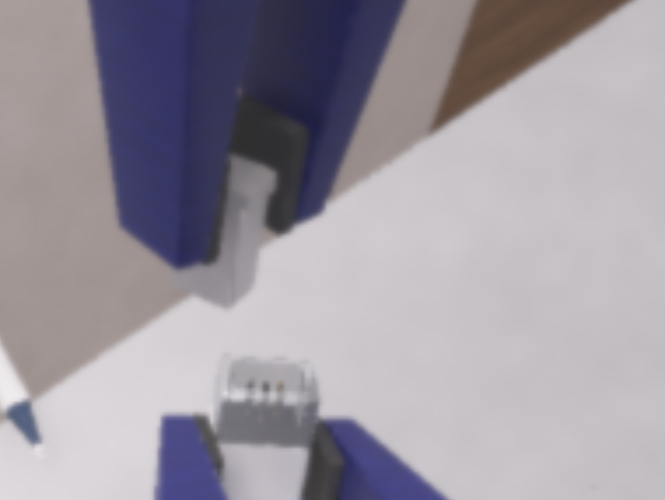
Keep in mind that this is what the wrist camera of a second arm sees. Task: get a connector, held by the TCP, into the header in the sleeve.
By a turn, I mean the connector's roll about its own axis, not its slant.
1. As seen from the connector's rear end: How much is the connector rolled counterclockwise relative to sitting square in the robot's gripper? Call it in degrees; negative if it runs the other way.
18.9
